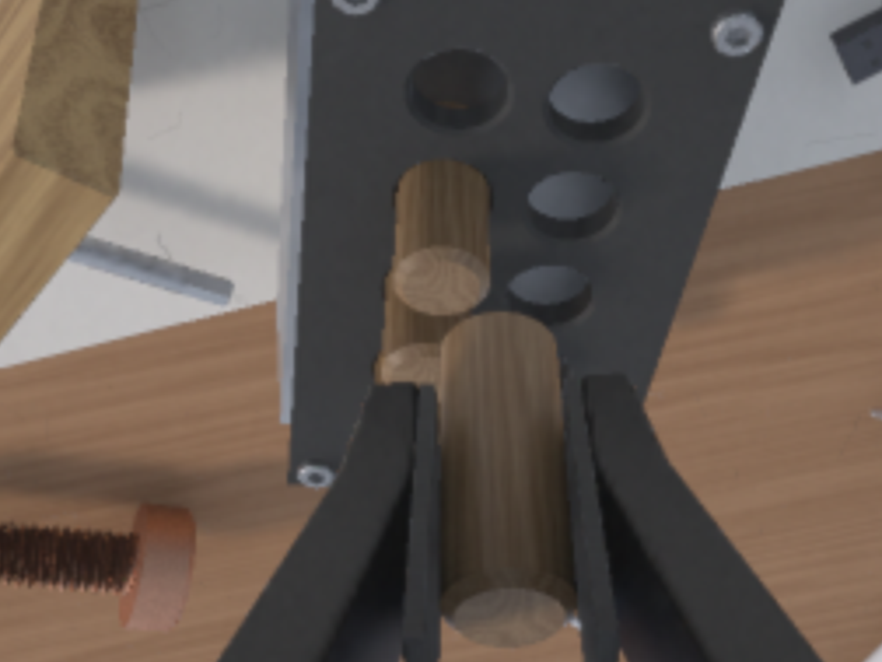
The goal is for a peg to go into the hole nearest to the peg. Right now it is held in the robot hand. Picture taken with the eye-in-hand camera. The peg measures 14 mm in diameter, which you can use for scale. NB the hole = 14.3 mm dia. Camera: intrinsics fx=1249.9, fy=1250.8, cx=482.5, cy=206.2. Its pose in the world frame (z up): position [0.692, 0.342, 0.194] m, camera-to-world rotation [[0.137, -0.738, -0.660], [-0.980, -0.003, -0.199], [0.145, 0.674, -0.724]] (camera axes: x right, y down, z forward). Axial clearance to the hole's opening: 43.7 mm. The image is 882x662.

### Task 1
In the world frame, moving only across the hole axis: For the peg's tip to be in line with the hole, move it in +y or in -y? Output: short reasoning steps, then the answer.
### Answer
Move right ≈ -4.7 mm, along [0.14, -0.98, 0.13]
Move away from the camera ≈ -5.1 mm, along [-0.99, -0.14, 0.02]
y: -4.7 × -0.98 + -5.1 × -0.14 = 5.3 mm
So: +y

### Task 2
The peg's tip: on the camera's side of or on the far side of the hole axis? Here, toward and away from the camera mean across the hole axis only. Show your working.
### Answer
Leading end at [498, 343], hole at [459, 93]
Gap along the axis ≈ 43.7 mm
Pushed straight in, it lands at [491, 121]
Its miss has a component of 27.8 px away from the camera
Scale that way ≈ 5.47 px/mm
Offset = 27.8 / 5.47 = 5.1 mm
So: far side

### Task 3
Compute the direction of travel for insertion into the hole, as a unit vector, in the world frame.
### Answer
[0.00, -0.13, -0.99]

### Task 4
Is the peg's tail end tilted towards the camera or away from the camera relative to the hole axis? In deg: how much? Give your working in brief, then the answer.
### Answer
If it were straight, the peg would be seen about 48° from end-on
It's seen about 48° from end-on
Its tail end leans 48 - 48 = 0°
So: 0°

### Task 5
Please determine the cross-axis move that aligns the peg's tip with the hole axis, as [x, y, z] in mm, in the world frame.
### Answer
[4.4, 5.3, -0.7]

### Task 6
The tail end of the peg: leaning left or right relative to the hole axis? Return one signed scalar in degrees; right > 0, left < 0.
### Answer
0

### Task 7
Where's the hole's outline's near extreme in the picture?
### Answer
[458, 52]

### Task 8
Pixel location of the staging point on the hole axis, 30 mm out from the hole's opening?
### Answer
[459, 236]

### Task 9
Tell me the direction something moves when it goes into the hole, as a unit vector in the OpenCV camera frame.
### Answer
[-0.01, -0.67, 0.74]

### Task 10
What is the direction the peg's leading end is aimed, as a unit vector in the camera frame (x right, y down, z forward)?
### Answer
[-0.02, -0.66, 0.75]

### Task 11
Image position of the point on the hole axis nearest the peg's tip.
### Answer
[458, 315]
